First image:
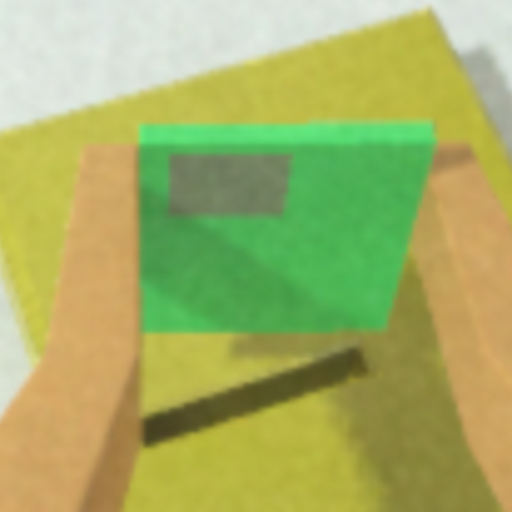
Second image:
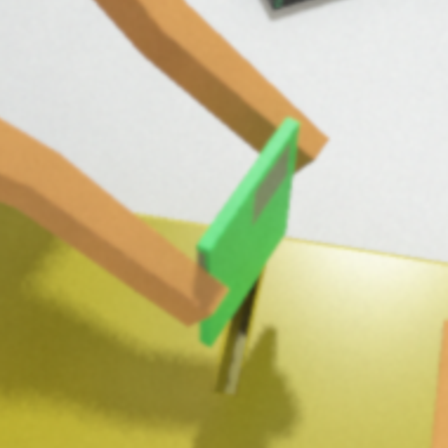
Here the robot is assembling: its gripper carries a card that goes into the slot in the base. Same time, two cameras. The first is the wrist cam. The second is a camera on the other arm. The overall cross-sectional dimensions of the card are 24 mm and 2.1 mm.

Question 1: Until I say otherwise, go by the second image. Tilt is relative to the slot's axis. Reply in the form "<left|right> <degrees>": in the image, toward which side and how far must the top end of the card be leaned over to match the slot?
left 4
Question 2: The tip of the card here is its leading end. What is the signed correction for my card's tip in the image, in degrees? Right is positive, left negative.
4°
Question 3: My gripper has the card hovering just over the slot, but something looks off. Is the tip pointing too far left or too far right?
Too far left.
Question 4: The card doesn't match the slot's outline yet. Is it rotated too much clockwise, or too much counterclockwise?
It's rotated too much clockwise.
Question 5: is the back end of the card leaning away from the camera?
no
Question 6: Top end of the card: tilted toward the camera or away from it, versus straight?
Toward
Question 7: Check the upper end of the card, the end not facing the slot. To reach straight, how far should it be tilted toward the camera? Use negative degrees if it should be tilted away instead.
-3°
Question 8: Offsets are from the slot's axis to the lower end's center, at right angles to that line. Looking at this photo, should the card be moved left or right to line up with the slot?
It should be moved left.
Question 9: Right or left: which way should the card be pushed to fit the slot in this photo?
It should be pushed to the left.
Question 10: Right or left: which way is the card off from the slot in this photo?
It's off to the right.
